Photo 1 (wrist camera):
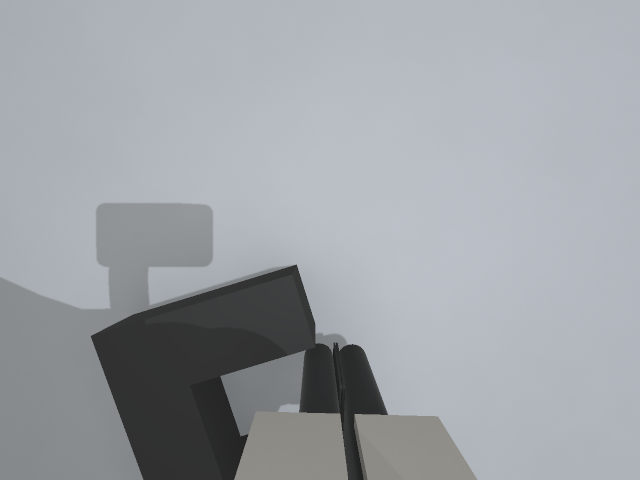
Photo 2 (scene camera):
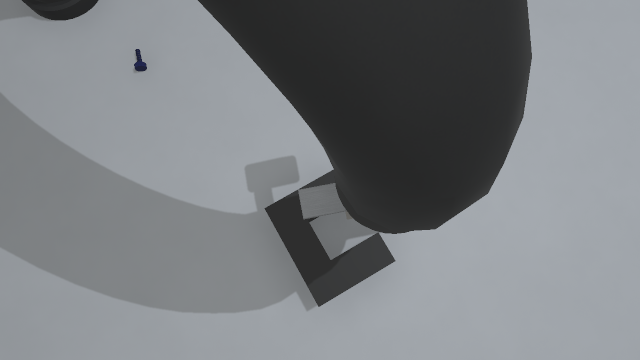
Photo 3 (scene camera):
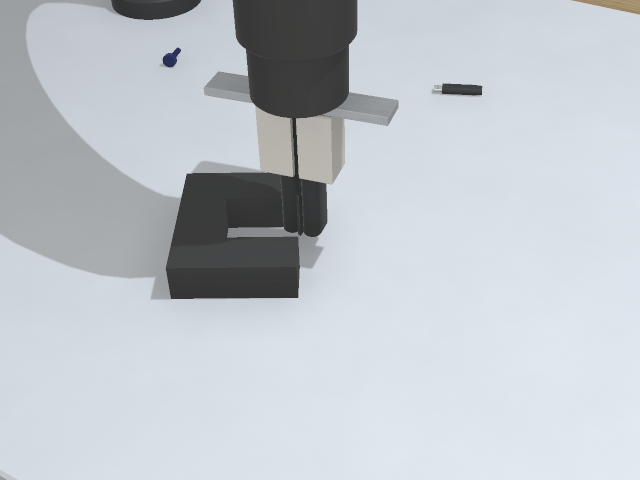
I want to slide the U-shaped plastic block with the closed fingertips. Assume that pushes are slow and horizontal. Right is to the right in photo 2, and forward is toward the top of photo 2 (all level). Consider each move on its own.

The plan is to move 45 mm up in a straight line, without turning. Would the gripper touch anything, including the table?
No.

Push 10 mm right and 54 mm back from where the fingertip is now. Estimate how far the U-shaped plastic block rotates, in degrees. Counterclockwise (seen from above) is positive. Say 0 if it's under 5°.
-29

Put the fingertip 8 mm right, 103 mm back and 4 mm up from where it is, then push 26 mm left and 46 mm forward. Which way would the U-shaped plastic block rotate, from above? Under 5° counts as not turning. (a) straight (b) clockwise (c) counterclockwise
a

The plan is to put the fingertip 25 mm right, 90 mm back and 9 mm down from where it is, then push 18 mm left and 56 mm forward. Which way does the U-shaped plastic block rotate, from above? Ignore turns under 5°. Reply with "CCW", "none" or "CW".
CCW

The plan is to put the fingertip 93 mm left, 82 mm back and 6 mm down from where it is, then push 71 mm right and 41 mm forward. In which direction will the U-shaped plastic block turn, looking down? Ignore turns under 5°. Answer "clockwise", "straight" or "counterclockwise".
counterclockwise

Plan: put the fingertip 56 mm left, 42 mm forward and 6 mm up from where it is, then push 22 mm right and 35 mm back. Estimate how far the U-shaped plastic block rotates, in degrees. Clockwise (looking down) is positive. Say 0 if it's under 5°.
17

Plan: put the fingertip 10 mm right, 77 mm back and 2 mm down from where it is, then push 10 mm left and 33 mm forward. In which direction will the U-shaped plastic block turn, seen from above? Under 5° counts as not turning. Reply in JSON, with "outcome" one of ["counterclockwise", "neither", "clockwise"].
{"outcome": "counterclockwise"}

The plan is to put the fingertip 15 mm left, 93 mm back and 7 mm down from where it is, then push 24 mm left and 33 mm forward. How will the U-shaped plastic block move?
It slides, and turns clockwise by about 15° (seen from above).
